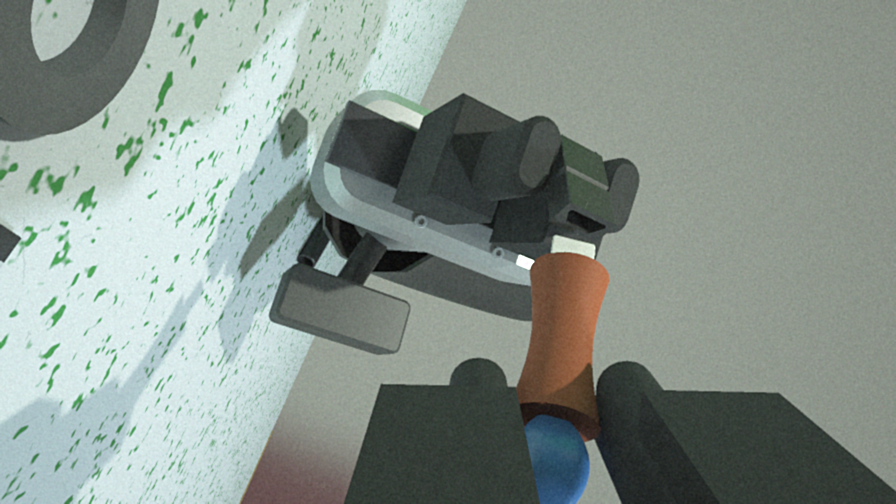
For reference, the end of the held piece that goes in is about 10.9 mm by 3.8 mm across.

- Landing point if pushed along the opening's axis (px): (570, 233)
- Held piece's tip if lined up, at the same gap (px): (584, 234)
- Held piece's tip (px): (572, 244)
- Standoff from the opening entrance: 3.8 mm
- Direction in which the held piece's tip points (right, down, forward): [0.21, -0.76, 0.62]

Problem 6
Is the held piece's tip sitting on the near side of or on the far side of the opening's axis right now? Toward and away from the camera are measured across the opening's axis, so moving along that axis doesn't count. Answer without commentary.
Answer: Far side

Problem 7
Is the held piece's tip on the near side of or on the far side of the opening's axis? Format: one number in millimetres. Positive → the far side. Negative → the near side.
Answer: 3.1
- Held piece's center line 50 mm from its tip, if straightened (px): (598, 432)
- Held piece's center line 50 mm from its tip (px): (551, 425)

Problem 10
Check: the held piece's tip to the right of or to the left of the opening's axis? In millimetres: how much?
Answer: Left, 3.5 mm

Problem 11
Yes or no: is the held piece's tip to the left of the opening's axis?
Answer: Yes

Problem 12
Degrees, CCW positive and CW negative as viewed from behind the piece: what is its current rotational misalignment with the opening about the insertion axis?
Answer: 24°

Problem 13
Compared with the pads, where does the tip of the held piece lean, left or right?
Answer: Right
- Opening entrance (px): (583, 223)

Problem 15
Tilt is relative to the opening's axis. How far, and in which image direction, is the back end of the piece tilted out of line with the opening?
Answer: 11° to the left

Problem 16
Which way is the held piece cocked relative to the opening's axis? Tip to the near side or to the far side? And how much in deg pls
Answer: Far side, 3 degrees

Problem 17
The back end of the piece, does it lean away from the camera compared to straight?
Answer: No
